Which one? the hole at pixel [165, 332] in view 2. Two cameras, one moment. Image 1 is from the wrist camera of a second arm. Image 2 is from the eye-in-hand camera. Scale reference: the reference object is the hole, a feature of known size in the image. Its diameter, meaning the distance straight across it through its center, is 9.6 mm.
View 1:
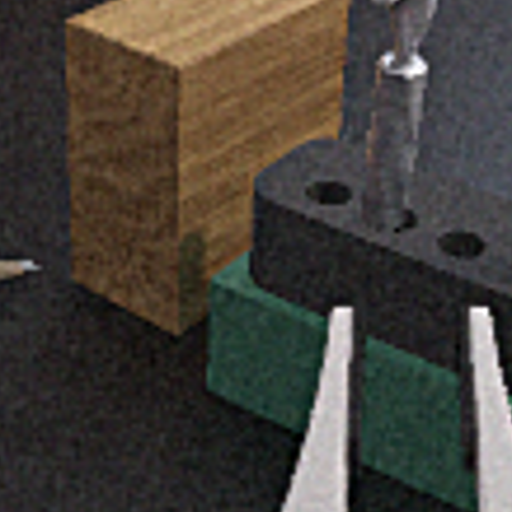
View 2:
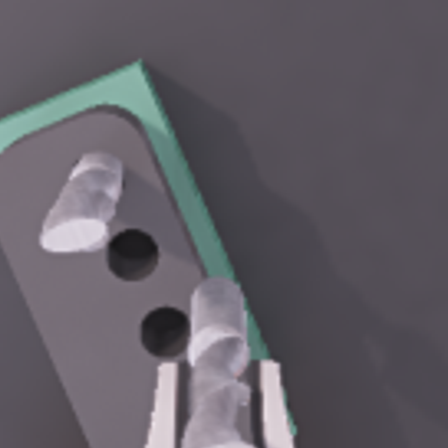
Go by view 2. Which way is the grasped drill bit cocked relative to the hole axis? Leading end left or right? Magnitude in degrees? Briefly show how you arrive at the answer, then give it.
Leading end at (218, 299)
50 mm back along its center line: (219, 390)
If it were straight, that would be at (234, 388)
The difference has a component of 15.3 px left
At about 7.54 px/mm, that's 15.3 / 7.54 = 2.0 mm
Its back end leans asin(2.0 / 50) = 2° that way, so its leading end points right
=> right, 2°

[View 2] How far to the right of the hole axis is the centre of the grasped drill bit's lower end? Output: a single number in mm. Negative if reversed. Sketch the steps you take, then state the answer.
Leading end at (218, 299), hole at (165, 332)
Gap along the axis ≈ 6.5 mm
Pushed straight in, it lands at (216, 291)
Its miss has a component of 50.7 px right
Scale that way ≈ 5.57 px/mm
Offset = 50.7 / 5.57 = 9.1 mm
=> 9.1

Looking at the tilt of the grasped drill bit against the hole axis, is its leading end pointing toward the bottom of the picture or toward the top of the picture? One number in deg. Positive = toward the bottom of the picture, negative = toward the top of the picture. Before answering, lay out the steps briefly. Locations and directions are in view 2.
Leading end at (218, 299)
50 mm back along its center line: (219, 390)
If it were straight, that would be at (234, 388)
The difference has a component of 1.1 px toward the bottom of the picture
At about 7.39 px/mm, that's 1.1 / 7.39 = 0.1 mm
Its back end leans asin(0.1 / 50) = 0° that way
=> 0

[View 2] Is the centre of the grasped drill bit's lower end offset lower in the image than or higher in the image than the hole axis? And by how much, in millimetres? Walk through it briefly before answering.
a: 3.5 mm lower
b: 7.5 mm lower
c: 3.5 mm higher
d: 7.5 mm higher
Leading end at (218, 299), hole at (165, 332)
Gap along the axis ≈ 6.5 mm
Pushed straight in, it lands at (216, 291)
Its miss has a component of 40.9 px toward the top of the picture
Scale that way ≈ 5.47 px/mm
Offset = 40.9 / 5.47 = 7.5 mm
=> d

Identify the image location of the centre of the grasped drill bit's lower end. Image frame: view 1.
(381, 221)

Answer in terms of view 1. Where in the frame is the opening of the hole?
(394, 218)

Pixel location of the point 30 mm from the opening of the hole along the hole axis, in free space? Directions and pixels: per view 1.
(407, 86)

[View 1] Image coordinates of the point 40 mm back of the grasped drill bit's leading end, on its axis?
(407, 30)

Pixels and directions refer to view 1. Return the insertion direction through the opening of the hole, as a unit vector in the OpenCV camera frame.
[-0.08, 0.92, 0.39]

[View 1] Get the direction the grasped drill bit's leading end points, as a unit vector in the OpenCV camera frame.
[-0.11, 0.92, 0.36]

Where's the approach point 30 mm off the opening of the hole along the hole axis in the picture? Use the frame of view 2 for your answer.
(165, 383)

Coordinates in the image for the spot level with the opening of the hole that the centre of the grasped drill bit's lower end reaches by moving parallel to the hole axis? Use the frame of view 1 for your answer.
(379, 249)

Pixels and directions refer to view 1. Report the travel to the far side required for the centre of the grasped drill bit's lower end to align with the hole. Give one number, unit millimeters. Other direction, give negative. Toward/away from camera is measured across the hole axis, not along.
11.5

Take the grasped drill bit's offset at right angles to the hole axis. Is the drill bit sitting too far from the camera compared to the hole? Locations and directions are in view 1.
No
